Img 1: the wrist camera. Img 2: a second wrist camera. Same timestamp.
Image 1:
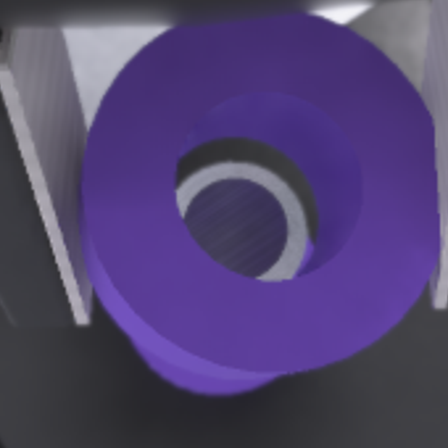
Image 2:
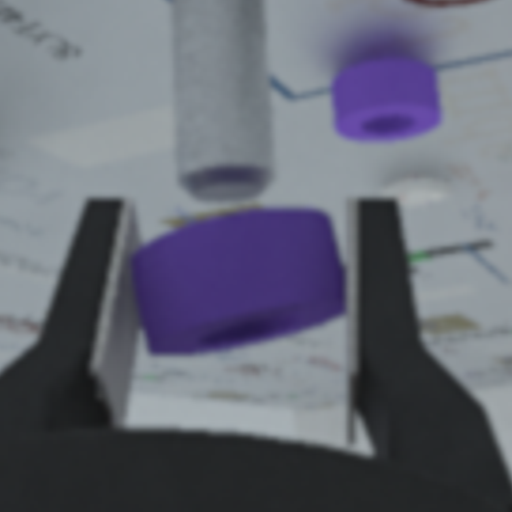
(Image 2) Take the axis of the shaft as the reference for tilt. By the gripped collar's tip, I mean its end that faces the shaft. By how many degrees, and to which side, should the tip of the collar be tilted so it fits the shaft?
9° to the right
